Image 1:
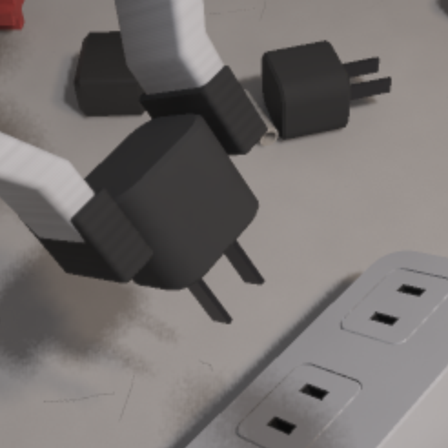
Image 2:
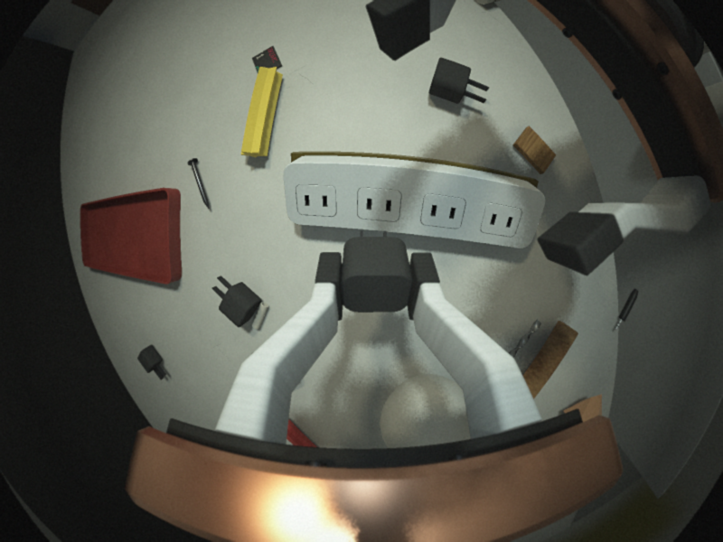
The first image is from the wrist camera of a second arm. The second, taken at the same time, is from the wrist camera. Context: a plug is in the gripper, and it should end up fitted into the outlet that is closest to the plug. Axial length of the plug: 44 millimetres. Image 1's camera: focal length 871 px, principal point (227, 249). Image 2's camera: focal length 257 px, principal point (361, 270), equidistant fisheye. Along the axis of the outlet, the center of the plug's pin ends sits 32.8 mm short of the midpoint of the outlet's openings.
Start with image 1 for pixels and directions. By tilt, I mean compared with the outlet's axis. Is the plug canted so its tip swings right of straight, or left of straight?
Right

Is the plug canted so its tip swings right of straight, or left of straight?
Right

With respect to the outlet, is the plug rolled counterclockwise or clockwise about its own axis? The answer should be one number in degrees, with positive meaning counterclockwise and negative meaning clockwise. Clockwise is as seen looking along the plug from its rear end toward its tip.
1

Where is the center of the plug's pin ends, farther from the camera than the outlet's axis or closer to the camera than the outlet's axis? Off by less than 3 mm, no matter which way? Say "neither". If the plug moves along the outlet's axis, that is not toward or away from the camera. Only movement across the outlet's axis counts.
Farther

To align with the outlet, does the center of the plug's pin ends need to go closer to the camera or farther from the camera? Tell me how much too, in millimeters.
Closer, 4.3 mm
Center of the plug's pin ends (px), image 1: (239, 301)
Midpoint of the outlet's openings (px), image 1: (298, 408)
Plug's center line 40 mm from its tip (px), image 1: (144, 171)
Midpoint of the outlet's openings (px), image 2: (378, 204)
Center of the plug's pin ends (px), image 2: (373, 234)
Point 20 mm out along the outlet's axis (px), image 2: (376, 217)
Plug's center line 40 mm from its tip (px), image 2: (376, 288)
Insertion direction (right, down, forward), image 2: [0.14, -0.59, 0.80]
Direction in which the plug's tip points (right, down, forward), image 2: [0.00, -0.68, 0.73]
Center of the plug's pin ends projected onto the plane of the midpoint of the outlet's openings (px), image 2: (377, 211)
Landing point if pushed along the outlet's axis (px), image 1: (284, 401)
